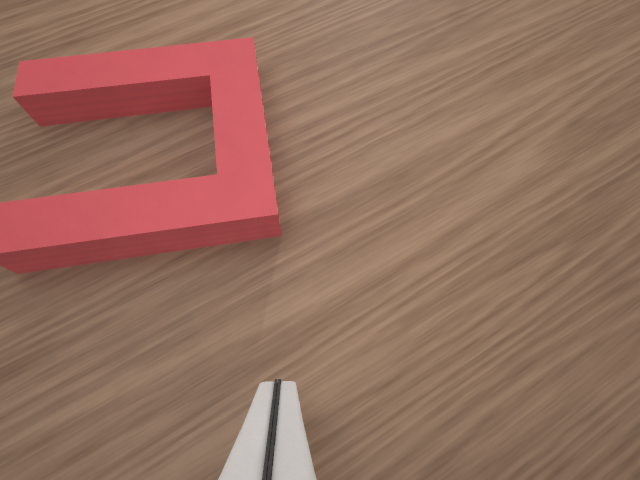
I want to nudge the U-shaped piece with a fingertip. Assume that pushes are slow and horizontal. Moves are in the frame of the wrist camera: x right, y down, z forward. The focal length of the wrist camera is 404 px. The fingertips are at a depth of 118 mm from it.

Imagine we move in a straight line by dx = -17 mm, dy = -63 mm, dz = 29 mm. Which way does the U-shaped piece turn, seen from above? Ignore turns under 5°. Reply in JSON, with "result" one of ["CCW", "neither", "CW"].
{"result": "CCW"}

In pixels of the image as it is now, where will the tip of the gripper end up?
[240, 187]

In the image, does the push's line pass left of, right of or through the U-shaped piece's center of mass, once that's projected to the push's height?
Right of it
